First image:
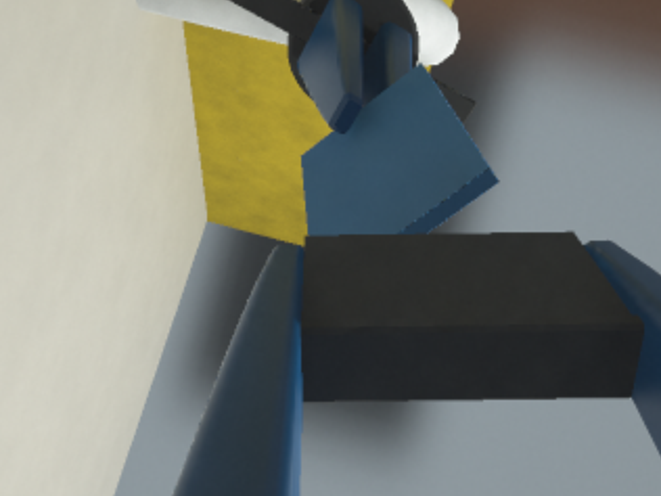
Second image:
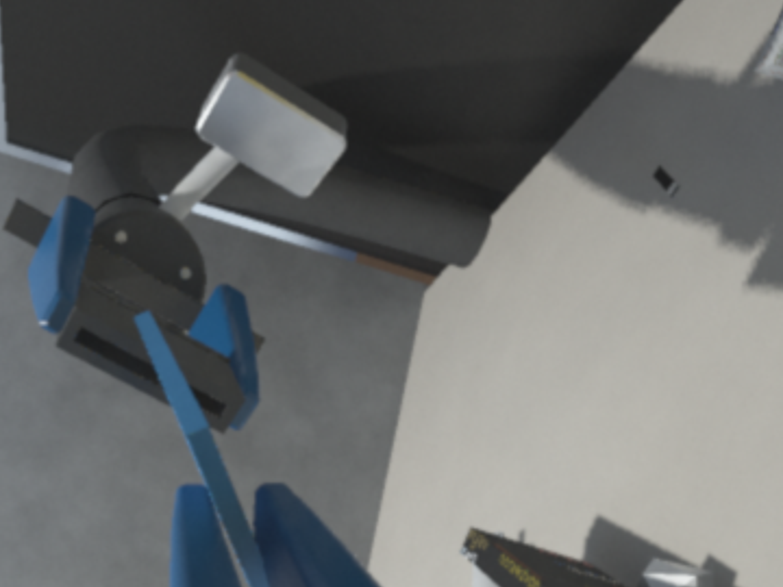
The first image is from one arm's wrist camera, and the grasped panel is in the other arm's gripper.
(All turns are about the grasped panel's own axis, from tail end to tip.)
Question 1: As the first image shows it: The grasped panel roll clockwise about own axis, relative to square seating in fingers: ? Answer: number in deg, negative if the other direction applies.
22.9
